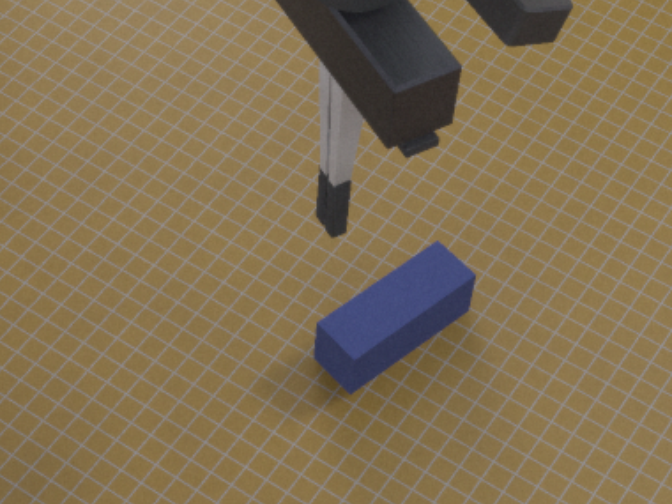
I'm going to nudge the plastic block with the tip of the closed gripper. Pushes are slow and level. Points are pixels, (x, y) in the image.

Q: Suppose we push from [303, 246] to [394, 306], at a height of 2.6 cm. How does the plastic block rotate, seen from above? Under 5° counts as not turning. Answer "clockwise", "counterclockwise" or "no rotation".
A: no rotation

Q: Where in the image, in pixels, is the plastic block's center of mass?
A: [394, 316]

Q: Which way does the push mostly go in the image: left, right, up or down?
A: right
